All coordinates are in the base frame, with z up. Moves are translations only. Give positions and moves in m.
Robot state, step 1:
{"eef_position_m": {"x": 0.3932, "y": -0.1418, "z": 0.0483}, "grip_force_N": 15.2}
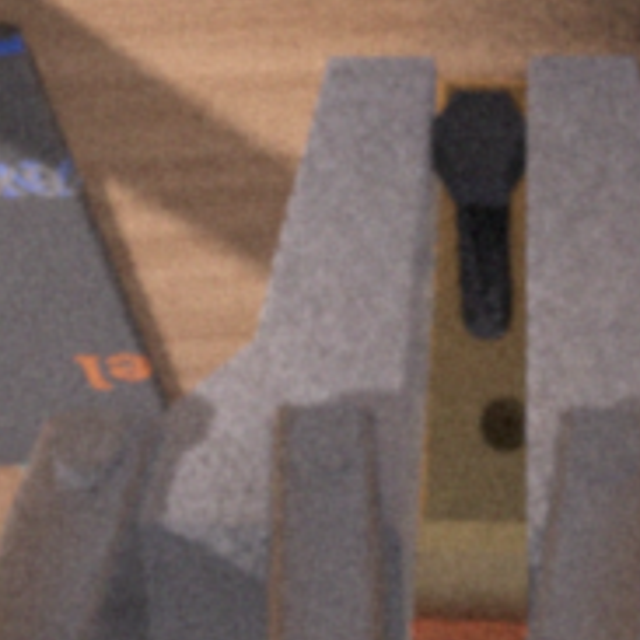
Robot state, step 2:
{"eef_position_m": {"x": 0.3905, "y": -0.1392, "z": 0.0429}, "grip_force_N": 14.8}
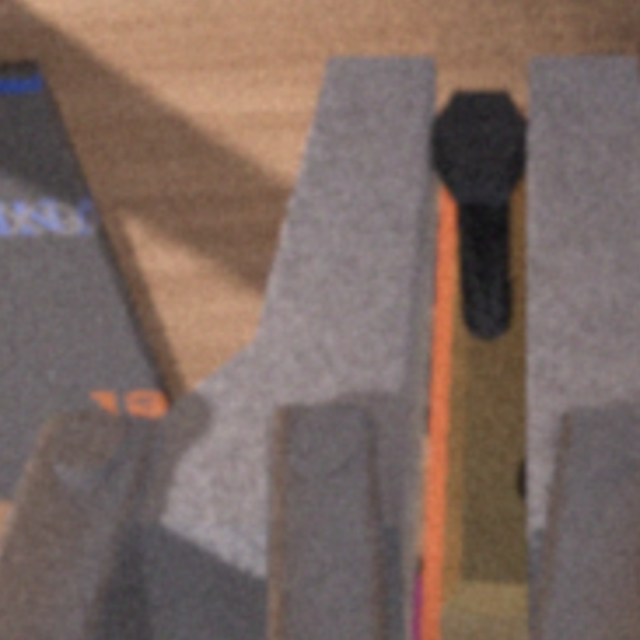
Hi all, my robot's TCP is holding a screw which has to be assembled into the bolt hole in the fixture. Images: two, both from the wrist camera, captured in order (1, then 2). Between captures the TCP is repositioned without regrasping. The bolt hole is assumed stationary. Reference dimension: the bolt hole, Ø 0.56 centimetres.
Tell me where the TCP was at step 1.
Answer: {"x": 0.3932, "y": -0.1418, "z": 0.0483}
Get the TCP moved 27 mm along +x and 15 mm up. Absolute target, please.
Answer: {"x": 0.4175, "y": -0.1392, "z": 0.0579}
